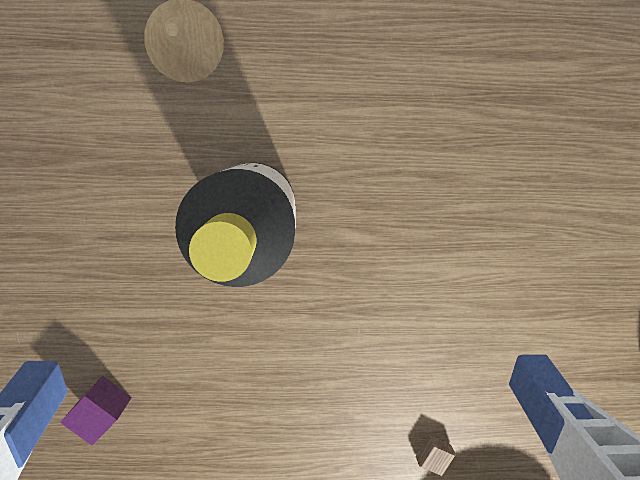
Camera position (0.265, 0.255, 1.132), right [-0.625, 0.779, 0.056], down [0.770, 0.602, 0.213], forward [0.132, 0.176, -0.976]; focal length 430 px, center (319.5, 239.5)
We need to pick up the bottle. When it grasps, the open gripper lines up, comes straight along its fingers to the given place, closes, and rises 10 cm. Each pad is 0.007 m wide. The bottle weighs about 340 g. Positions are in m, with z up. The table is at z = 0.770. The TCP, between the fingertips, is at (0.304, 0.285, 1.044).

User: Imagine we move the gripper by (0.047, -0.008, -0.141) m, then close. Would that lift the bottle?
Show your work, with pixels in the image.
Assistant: Open fingertips: (140, 296) and (322, 295)
Their height above the table: 0.133 m
Way in: clear.
Between the pads: nothing. They close 0.009 m short of it.
Answer: No

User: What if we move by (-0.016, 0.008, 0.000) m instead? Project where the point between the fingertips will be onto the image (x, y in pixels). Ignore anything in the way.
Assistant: (368, 340)

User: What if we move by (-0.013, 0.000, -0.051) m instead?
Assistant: (319, 266)
